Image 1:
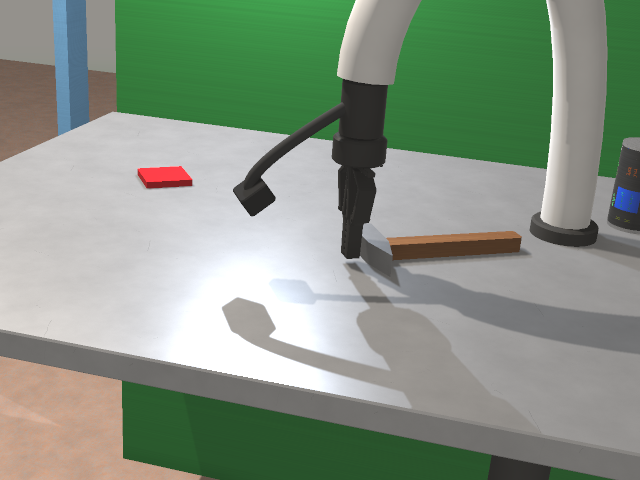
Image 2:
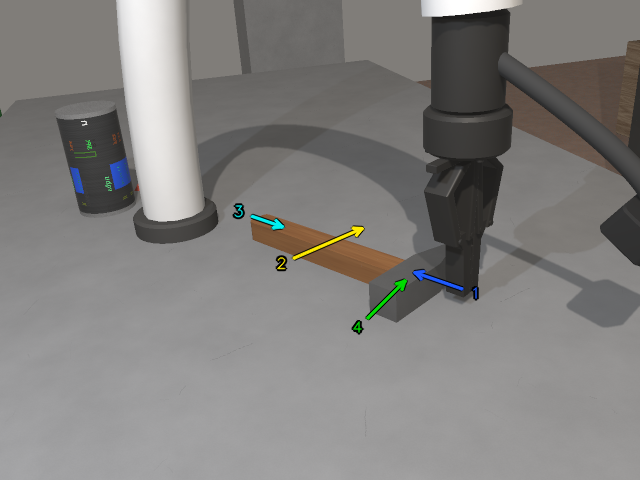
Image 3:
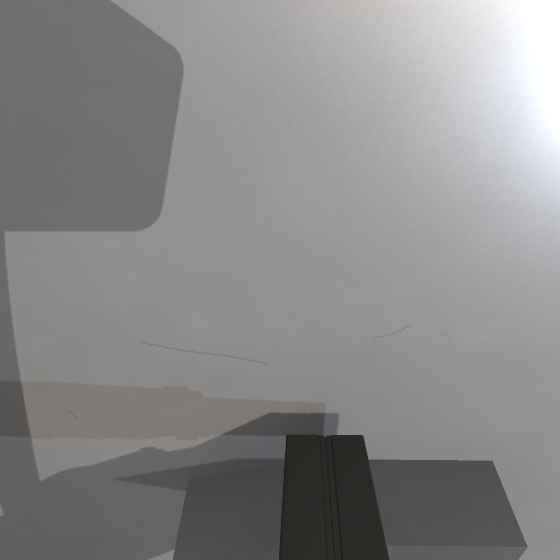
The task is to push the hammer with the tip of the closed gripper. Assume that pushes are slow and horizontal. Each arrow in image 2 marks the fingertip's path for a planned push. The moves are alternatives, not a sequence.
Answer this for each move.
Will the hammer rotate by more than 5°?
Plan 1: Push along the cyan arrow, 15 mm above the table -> No.
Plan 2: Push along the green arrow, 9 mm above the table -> No.
